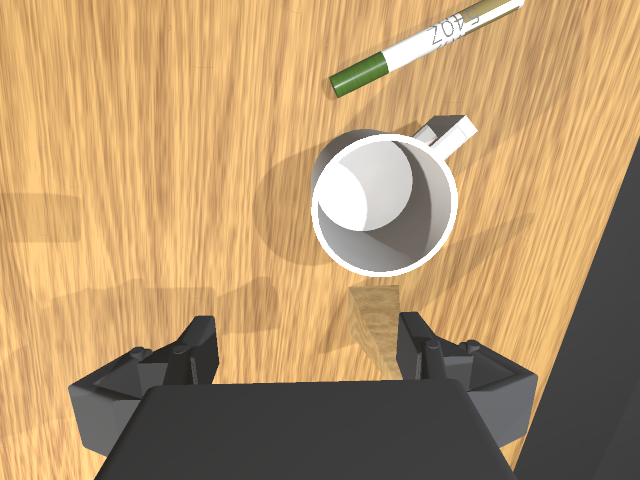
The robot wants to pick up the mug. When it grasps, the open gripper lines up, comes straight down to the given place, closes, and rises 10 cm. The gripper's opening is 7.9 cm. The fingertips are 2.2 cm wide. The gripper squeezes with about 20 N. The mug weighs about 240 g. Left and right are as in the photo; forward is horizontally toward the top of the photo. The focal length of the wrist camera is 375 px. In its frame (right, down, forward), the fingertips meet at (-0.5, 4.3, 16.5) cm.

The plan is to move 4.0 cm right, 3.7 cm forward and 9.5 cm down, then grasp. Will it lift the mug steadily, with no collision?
No

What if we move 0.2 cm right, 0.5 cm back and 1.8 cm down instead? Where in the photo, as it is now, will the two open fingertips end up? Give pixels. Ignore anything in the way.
(231, 328) and (393, 324)

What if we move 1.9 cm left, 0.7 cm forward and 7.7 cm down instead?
(215, 261) and (341, 259)
